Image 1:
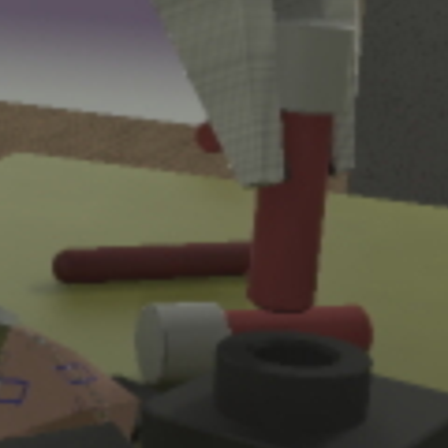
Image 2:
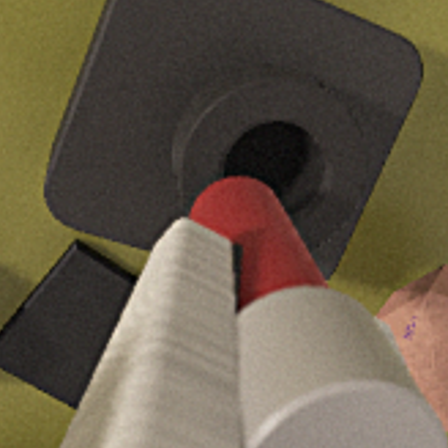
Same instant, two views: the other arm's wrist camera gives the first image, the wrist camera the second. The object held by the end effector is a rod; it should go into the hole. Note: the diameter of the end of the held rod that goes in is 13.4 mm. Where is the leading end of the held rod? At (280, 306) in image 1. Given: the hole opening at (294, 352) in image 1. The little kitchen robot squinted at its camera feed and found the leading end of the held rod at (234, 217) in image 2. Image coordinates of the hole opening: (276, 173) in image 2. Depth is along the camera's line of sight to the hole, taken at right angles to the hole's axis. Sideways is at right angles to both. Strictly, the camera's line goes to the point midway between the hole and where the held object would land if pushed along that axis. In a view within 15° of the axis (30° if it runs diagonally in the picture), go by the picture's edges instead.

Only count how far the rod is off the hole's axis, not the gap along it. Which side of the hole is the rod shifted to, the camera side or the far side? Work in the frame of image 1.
The far side, 7.7 mm.
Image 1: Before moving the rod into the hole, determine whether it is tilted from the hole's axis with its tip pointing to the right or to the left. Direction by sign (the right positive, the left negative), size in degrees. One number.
-1
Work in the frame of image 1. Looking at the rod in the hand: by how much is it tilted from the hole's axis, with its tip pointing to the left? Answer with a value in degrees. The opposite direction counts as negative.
+1
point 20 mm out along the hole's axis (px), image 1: (303, 249)
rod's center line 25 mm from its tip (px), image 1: (292, 179)
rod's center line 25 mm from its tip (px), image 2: (268, 299)
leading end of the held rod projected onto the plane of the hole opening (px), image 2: (227, 201)
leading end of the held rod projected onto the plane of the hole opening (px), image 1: (277, 339)
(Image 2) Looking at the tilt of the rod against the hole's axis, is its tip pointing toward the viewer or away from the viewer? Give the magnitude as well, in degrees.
1 deg away
